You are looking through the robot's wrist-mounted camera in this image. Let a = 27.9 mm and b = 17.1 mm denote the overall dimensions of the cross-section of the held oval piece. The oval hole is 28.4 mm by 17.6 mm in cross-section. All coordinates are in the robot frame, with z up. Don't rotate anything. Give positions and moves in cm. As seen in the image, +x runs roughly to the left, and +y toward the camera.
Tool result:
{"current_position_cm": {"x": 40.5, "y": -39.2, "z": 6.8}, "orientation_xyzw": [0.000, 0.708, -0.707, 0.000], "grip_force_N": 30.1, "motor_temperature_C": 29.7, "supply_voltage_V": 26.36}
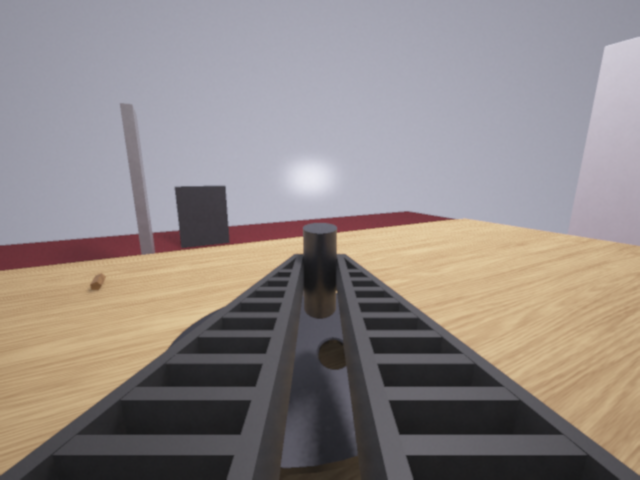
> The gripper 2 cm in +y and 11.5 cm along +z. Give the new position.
{"x": 40.5, "y": -37.2, "z": 18.3}
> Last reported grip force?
30.1 N
